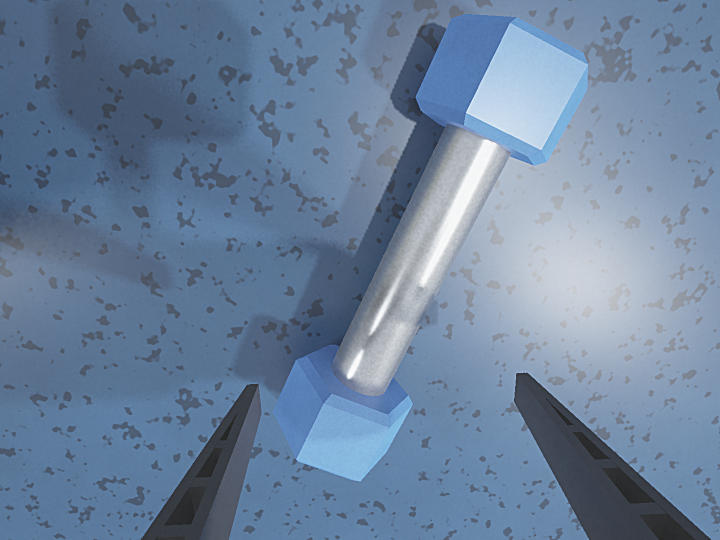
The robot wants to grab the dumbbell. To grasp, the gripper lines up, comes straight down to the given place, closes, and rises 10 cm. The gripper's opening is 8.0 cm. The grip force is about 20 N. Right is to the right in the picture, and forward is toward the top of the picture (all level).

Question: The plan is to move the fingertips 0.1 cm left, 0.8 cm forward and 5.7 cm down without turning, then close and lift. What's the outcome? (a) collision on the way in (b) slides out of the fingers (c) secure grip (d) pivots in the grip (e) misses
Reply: d

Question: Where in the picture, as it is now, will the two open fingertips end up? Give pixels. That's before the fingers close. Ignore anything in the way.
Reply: (280, 305) and (469, 298)

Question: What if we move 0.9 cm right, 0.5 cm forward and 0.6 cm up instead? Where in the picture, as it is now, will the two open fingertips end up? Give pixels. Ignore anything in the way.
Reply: (285, 395) and (553, 384)

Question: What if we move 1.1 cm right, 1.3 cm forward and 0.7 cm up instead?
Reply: (289, 372) and (563, 360)

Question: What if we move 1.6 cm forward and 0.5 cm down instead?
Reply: (259, 345) and (515, 335)

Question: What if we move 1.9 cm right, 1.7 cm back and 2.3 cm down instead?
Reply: (325, 401) and (539, 392)

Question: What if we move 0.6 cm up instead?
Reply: (256, 410) and (522, 398)

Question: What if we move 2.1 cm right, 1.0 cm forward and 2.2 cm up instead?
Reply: (324, 410) and (627, 397)

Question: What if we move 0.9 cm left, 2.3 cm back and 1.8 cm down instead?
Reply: (247, 425) and (466, 415)
